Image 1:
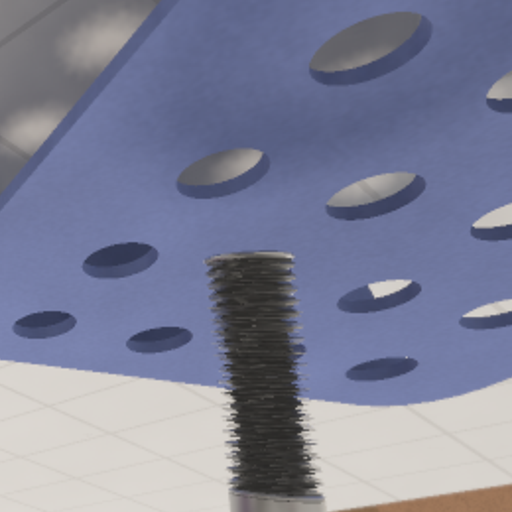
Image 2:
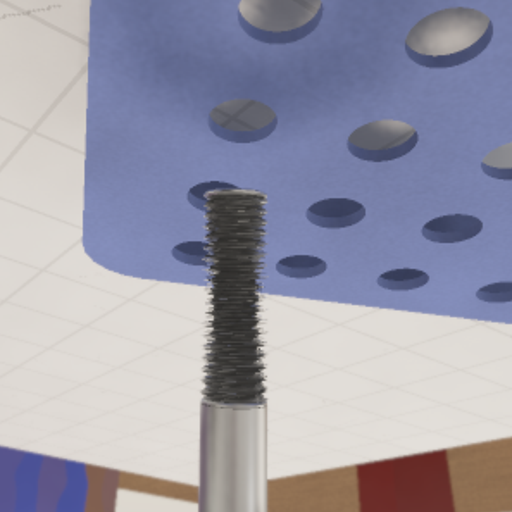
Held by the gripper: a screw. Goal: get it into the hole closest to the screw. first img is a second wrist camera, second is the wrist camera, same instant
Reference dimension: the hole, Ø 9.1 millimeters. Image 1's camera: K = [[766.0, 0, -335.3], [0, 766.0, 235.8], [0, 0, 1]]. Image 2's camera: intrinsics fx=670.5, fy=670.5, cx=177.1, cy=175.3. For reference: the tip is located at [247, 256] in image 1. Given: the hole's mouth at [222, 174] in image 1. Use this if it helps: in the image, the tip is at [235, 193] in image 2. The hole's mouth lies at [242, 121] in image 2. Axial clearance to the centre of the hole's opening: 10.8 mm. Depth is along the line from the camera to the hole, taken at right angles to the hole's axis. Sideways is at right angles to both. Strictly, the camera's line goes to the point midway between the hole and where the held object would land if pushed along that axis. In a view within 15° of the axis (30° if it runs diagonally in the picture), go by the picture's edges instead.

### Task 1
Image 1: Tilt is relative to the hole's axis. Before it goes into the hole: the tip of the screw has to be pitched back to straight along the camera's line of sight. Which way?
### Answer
Away from the lens
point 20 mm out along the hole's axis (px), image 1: [290, 331]
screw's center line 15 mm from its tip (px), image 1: [264, 399]
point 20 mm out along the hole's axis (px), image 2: [239, 258]
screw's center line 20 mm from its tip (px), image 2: [234, 362]
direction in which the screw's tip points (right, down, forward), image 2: [0.03, -0.98, 0.18]
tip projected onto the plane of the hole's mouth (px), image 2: [237, 124]
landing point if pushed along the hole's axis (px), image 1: [214, 177]
